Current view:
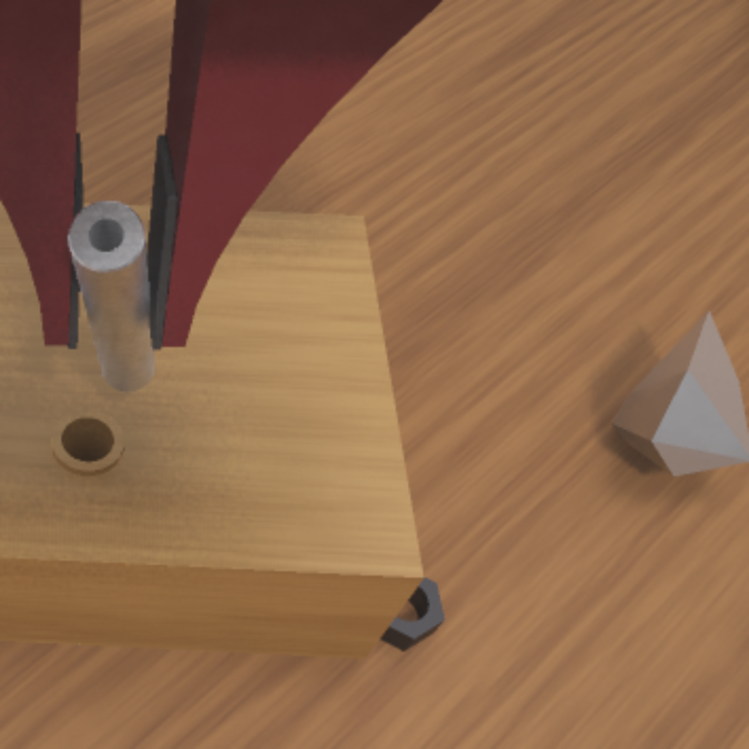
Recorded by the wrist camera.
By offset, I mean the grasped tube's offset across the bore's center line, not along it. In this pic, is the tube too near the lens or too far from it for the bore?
Too far
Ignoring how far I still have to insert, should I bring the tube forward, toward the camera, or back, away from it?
I should bring it forward.
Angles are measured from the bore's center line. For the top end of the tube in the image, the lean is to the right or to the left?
left
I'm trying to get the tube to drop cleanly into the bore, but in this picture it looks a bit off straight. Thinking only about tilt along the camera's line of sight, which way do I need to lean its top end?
Away from the camera
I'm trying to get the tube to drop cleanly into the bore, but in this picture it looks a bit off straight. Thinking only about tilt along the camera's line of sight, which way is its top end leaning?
Toward the camera
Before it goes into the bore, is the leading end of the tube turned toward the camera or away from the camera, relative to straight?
away
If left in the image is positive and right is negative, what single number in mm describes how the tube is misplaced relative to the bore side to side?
-5.3 mm
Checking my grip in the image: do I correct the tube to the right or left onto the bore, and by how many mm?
Left, 5.3 mm
